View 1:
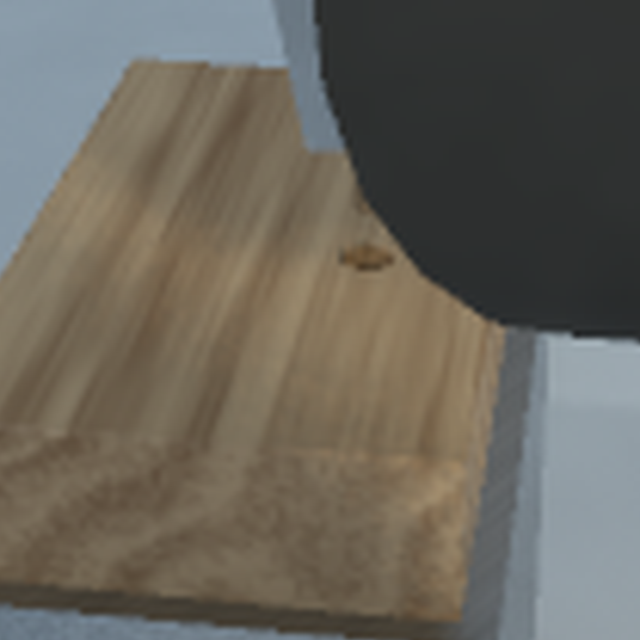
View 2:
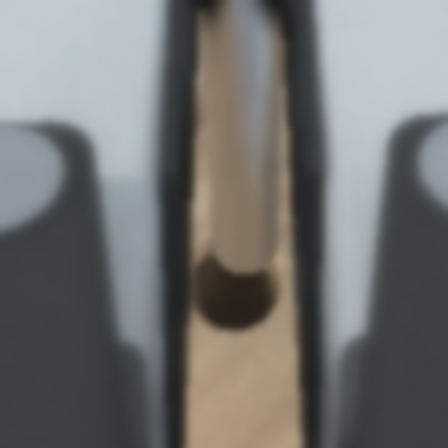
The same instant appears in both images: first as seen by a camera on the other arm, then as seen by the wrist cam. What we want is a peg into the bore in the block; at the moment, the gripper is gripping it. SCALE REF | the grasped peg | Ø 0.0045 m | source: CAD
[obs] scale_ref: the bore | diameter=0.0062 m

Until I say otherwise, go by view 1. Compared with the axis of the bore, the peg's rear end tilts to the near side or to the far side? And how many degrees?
Can't tell exactly from this view: probably between 10 degrees to the near side and 22 degrees to the far side. A closer look or another angle would help.
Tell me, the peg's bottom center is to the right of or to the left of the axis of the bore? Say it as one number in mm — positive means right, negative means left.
0
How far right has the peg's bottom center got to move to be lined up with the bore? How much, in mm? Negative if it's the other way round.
0
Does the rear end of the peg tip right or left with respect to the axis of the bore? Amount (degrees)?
Unclear from this view: somewhere between 12 degrees left and 20 degrees right. I'd look again from closer, or from another side.
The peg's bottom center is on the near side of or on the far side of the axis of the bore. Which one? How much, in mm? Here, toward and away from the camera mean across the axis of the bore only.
0 mm
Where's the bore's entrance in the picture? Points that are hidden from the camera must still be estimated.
(368, 255)
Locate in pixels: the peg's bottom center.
(372, 206)
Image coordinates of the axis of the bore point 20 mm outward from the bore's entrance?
(369, 100)
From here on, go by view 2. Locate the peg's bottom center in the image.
(245, 238)
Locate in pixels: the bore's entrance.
(236, 281)
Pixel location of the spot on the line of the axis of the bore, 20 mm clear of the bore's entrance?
(234, 130)
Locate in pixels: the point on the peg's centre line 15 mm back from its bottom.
(243, 120)
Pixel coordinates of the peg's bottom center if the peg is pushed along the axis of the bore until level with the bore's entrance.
(245, 281)
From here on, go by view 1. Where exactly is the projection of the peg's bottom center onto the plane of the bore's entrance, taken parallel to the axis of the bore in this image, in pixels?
(372, 253)
